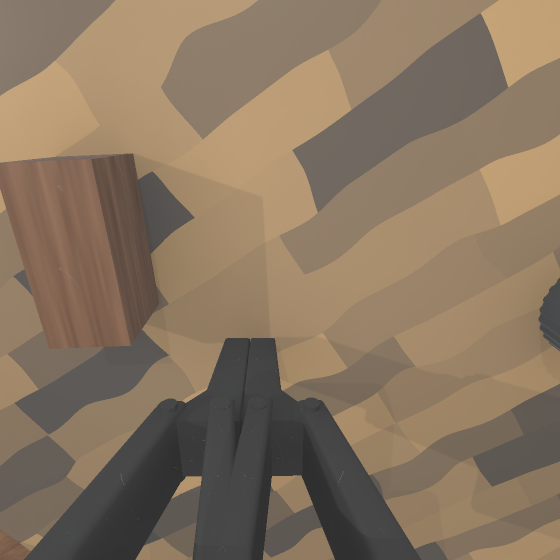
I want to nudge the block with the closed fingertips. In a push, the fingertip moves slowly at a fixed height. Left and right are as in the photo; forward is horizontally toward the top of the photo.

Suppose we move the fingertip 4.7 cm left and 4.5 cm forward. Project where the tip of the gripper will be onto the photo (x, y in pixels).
[113, 254]

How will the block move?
It slides, and turns clockwise by about 10° (seen from above).
